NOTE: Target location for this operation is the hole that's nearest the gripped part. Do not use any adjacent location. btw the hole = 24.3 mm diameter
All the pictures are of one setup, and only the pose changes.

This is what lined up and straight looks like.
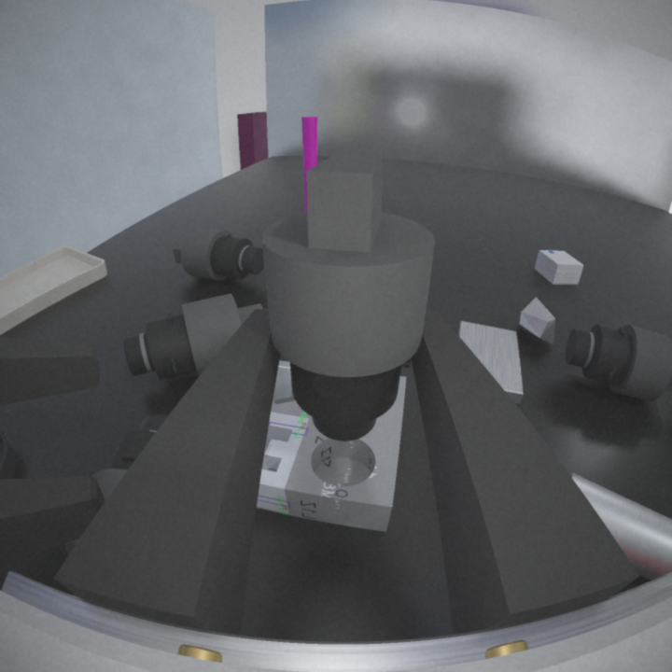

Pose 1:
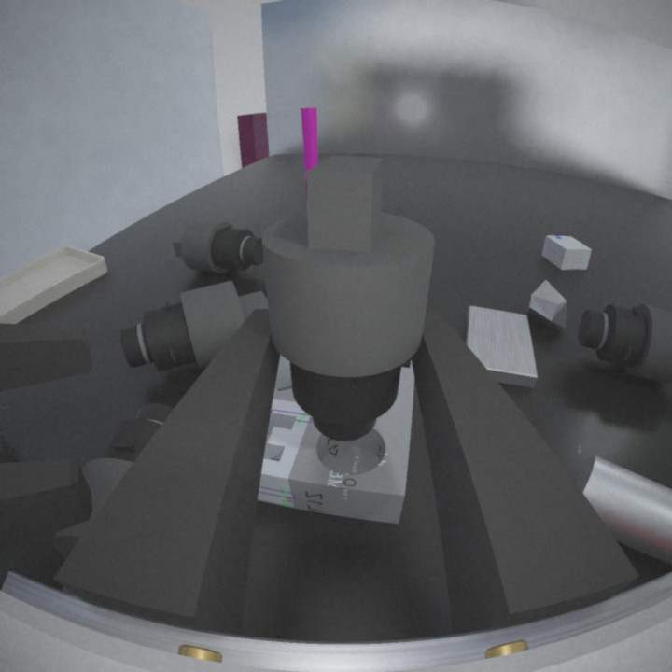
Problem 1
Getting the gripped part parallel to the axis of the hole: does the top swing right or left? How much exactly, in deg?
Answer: 2° left

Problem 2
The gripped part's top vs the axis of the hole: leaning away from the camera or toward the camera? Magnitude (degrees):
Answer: 0°

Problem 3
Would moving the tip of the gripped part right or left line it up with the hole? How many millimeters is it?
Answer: 2.1 mm right

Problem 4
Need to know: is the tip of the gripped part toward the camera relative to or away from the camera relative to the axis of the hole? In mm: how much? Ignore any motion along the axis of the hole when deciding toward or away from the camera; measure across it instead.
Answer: 2.6 mm away
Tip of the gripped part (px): [344, 418]
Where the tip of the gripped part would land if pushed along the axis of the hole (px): [344, 441]
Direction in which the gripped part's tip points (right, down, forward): [0.00, 0.83, 0.56]
